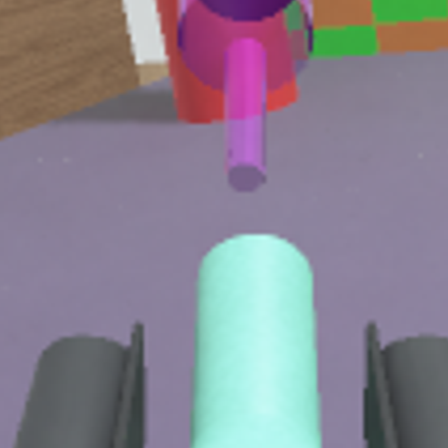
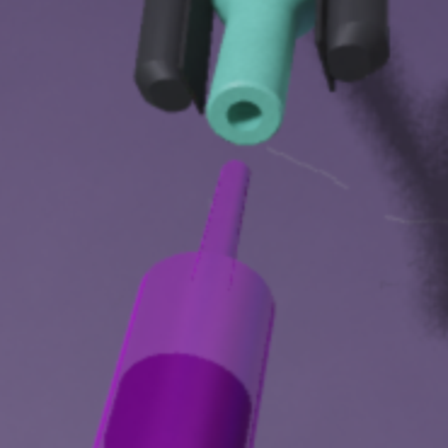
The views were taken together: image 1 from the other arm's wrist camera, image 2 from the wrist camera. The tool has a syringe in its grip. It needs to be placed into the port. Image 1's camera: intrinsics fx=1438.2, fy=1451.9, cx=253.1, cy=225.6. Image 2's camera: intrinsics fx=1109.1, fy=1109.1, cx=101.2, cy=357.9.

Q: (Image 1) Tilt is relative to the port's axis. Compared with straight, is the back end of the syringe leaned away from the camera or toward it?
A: Toward the camera

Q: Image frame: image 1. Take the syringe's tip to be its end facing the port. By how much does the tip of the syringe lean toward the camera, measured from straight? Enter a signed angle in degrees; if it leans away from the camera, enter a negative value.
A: -3°

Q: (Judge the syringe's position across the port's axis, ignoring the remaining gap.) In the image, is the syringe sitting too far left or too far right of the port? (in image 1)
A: Left

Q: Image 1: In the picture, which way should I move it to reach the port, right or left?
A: right

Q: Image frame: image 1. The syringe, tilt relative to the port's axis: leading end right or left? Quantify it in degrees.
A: 0°

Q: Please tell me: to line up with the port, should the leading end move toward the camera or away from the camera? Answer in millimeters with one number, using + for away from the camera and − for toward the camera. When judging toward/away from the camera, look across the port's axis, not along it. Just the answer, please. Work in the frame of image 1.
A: 1.0
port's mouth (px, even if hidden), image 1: [254, 277]
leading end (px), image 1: [245, 178]
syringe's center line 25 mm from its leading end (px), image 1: [245, 17]
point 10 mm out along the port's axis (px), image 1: [254, 200]
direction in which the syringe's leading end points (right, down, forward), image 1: [0.00, 0.64, -0.77]
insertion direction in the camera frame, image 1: [0.00, 0.60, -0.80]
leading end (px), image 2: [235, 172]
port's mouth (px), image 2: [244, 115]
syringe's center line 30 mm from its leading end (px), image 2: [191, 370]
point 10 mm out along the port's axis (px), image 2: [233, 170]
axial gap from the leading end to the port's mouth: 11.8 mm
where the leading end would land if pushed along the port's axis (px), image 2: [248, 107]
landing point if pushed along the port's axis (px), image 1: [244, 266]
